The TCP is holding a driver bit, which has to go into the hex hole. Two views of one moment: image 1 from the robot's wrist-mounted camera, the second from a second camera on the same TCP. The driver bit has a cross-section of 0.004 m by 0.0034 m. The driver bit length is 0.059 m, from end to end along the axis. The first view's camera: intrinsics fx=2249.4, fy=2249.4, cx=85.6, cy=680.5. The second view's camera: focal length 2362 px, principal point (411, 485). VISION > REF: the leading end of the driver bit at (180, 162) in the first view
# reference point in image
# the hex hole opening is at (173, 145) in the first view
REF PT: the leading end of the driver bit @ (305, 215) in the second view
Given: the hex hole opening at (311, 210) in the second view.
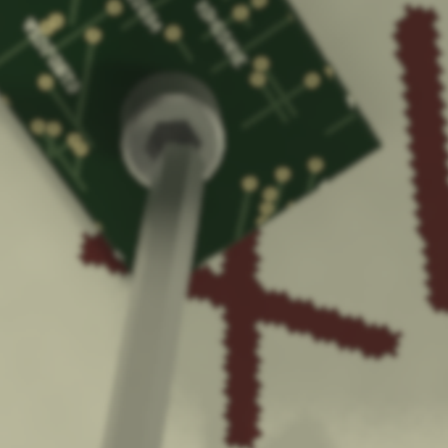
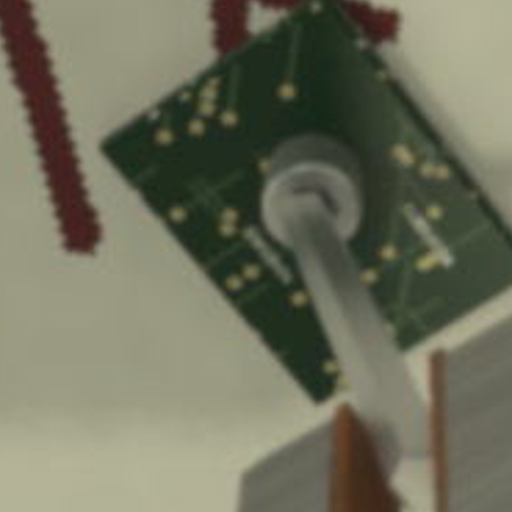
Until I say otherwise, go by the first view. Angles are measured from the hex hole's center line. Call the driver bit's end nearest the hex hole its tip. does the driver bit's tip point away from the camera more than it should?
no
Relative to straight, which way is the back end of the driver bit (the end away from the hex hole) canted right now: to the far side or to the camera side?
Far side
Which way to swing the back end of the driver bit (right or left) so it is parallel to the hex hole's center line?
Right
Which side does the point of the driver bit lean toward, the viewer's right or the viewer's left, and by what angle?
The viewer's right, 10°
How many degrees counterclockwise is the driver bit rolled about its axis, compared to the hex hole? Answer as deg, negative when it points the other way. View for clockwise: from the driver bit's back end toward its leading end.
-2
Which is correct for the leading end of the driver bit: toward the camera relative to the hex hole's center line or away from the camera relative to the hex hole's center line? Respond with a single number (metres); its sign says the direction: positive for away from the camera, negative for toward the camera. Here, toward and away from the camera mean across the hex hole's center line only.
0.0007
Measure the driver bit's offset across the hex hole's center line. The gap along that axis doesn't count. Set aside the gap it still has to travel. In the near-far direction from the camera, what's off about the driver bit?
It's too far from the camera.
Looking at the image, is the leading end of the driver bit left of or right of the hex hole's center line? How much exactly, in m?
0.0004 m right
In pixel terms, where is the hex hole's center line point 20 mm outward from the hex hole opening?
(187, 245)
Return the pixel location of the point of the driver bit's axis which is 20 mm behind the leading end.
(153, 318)
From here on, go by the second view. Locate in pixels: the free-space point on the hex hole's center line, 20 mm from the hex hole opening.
(306, 336)
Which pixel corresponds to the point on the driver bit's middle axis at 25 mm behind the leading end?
(345, 305)
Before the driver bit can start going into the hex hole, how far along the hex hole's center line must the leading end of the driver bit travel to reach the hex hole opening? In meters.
0.0020 m
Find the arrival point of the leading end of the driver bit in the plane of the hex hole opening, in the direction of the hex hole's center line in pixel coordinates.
(305, 203)
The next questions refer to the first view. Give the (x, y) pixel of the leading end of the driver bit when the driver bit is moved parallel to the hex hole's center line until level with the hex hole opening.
(179, 153)
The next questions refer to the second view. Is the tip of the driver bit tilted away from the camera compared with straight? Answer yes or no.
yes
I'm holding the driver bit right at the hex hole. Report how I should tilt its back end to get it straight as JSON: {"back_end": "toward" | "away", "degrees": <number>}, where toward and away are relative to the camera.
{"back_end": "away", "degrees": 13}
